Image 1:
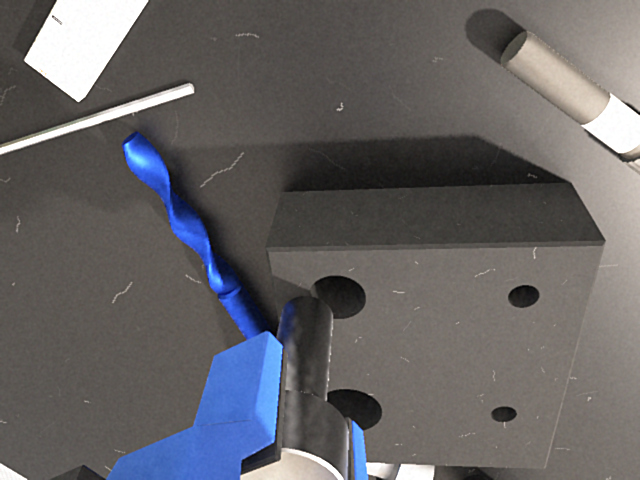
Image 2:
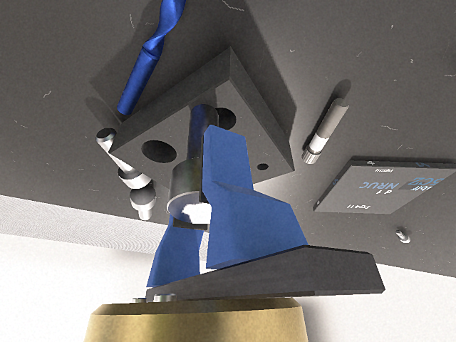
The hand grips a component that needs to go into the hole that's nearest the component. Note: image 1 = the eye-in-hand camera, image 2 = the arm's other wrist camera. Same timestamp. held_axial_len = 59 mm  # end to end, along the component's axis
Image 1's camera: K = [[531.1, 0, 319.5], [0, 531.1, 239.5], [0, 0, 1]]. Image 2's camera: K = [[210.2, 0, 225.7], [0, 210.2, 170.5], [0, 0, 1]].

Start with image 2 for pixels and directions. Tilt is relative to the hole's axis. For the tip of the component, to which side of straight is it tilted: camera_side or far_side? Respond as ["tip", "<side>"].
["tip", "far_side"]
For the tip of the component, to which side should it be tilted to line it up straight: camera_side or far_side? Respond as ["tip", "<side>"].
["tip", "camera_side"]
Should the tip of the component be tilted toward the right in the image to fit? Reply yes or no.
yes
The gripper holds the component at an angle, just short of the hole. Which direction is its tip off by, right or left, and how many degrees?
Left, 4 degrees
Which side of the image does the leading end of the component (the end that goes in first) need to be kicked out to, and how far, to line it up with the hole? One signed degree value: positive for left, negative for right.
-4°
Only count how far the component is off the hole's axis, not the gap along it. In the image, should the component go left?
No
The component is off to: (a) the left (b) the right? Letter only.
a
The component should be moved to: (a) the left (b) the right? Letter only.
b
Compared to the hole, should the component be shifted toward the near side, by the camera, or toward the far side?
Toward the far side, 3.4 mm.
